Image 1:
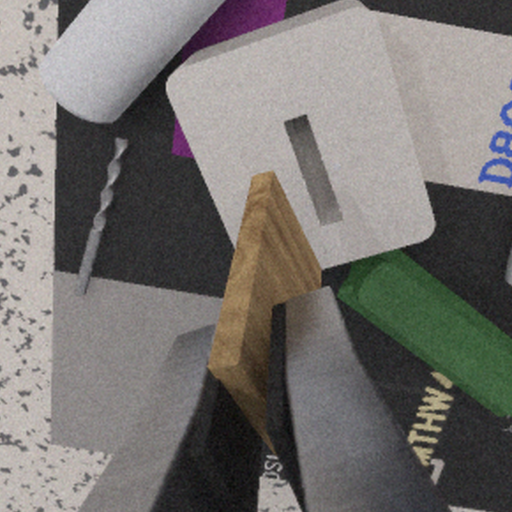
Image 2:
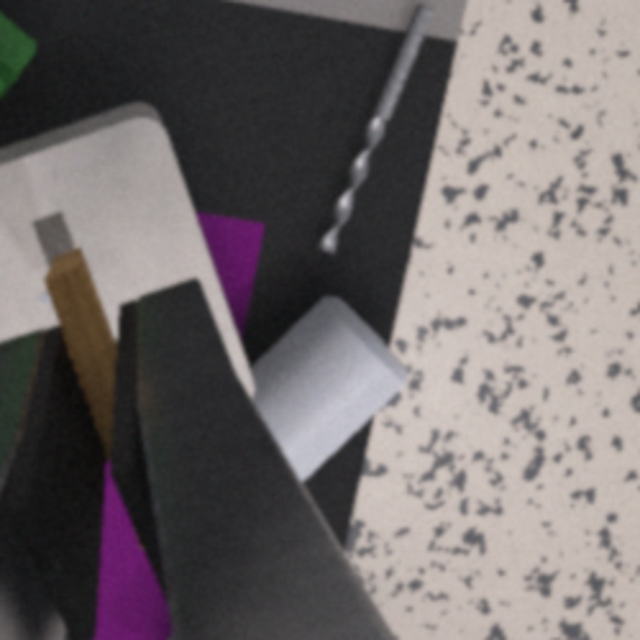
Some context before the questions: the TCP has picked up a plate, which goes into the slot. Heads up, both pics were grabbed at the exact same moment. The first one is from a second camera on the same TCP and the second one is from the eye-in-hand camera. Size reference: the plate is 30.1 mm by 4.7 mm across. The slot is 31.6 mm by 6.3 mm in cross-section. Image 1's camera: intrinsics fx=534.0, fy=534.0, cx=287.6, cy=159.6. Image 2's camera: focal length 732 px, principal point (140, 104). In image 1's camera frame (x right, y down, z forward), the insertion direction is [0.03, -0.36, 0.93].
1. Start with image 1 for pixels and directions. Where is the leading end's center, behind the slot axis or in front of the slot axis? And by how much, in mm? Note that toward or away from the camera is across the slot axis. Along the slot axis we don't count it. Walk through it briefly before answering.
Image 1: leading end at (289, 224), slot at (314, 173)
Image 2: leading end at (98, 336), slot at (73, 288)
Let g be the gap along the axis, d the offset away from image 1's camera, and s the offset to the right in image 1
s ≈ -5.8 mm
In image 1 it looks 11.0 mm out along the axis: 0.39 g + 0.92 d + 0.05 s = 11.0
In image 2 it looks 7.1 mm out along the axis: 0.36 g - 0.92 d + 0.16 s = 7.1
Solving: g = 25.8 mm, d = 1.4 mm
Answer: Behind, 1.4 mm
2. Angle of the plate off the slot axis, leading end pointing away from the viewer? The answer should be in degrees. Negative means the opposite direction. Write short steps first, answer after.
If it were straight, the plate would be seen about 28° from end-on
It's seen about 43° from end-on
Its tail end leans 43 - 28 = 15° away from the viewer, so its leading end points toward the viewer
Answer: -15
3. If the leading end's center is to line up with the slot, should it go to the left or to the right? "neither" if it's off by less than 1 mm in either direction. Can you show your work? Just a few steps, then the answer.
Leading end at (289, 224), slot at (314, 173)
Gap along the axis ≈ 26.1 mm
Pushed straight in, it lands at (292, 177)
Its miss has a component of 22.2 px to the left
Scale that way ≈ 3.8 px/mm
Offset = 22.2 / 3.8 = 5.8 mm
Answer: Right
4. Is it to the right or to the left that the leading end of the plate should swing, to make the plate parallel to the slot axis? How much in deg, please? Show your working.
Leading end at (289, 224)
30 mm back along its center line: (274, 343)
If it were straight, that would be at (284, 310)
The difference has a component of 10.5 px to the left
At about 5.88 px/mm, that's 10.5 / 5.88 = 1.8 mm
Its tail end leans asin(1.8 / 30) = 3° that way, so its leading end points to the right
Answer: Left, 3°
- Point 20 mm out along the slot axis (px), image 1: (315, 207)
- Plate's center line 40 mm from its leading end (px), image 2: (110, 395)
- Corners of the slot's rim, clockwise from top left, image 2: (31, 222), (61, 211), (114, 352), (85, 363)
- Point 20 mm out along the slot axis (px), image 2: (66, 329)
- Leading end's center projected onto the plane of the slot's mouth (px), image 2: (102, 281)
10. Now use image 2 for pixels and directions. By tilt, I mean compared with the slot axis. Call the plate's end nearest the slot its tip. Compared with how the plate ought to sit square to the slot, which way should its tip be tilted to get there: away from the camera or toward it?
Toward it
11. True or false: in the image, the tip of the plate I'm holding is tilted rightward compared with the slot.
False
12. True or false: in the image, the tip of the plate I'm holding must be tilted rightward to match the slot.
True
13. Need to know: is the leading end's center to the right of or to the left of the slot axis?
Right
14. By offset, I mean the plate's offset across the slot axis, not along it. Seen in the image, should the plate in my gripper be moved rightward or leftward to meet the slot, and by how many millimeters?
Leftward, 5.6 mm
